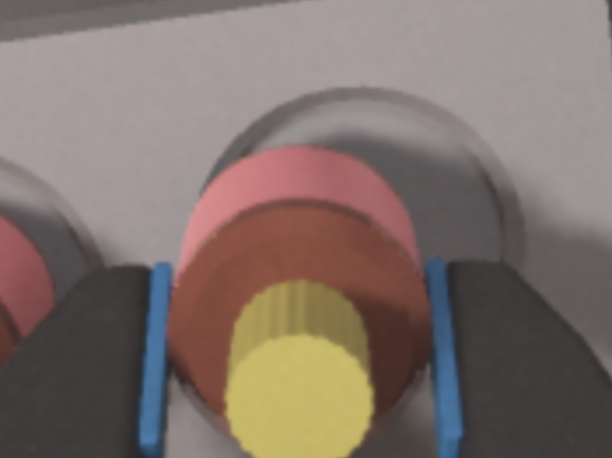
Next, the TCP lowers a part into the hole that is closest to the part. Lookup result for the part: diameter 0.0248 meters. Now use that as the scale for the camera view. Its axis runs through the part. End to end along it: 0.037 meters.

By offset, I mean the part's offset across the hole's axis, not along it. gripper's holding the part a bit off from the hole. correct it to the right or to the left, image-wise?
to the right
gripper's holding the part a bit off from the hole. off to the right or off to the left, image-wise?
to the left
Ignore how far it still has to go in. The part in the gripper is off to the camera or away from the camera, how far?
To the camera, 2.0 mm.
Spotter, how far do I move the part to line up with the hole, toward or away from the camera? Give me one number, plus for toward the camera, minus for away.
-2.0 mm
